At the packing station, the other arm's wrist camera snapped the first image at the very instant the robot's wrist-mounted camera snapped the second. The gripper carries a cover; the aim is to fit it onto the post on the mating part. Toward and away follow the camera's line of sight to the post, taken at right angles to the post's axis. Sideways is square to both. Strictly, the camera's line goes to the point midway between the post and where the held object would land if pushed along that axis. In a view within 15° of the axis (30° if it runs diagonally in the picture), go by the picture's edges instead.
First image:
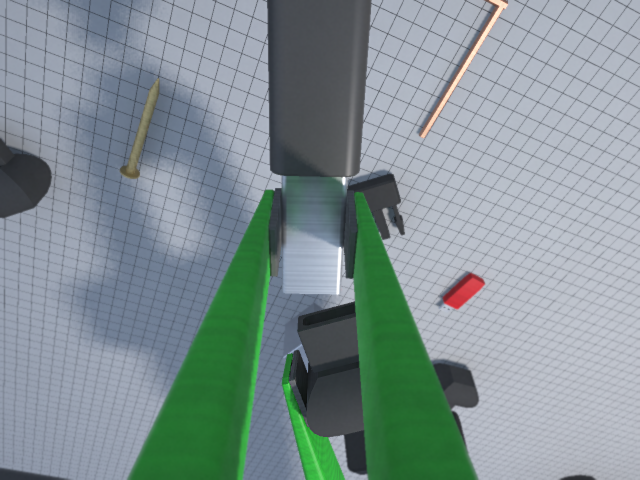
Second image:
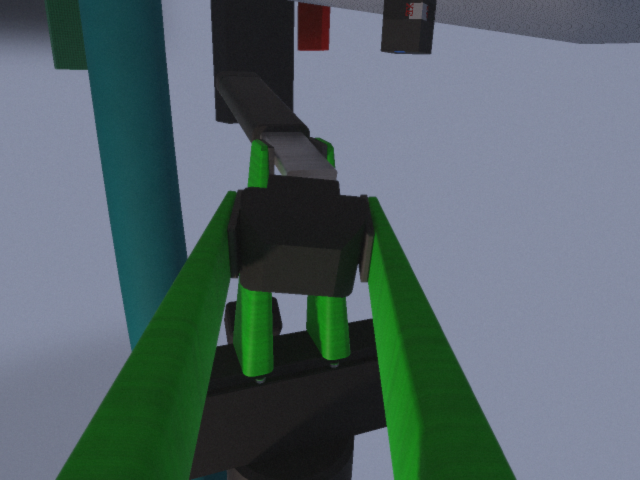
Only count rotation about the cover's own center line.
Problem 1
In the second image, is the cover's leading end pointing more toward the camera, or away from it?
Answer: away

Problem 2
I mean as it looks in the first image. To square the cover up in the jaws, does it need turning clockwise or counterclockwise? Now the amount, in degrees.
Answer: 3 degrees clockwise

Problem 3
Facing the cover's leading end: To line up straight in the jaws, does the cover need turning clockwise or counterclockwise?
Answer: clockwise

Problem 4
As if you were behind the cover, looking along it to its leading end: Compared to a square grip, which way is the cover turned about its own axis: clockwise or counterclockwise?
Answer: clockwise
